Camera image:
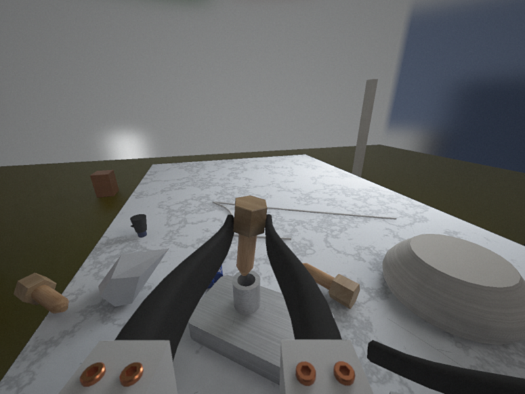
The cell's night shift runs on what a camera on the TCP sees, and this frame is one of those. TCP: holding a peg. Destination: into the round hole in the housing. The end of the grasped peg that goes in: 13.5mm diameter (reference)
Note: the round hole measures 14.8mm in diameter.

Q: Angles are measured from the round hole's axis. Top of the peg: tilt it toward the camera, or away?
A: Away
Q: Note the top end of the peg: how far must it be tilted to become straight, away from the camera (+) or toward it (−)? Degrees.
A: 2.4°
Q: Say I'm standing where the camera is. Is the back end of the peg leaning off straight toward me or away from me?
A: Toward
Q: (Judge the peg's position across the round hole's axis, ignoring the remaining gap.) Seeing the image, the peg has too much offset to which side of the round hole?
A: The left
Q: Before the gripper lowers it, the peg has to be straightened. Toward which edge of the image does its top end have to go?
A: Left
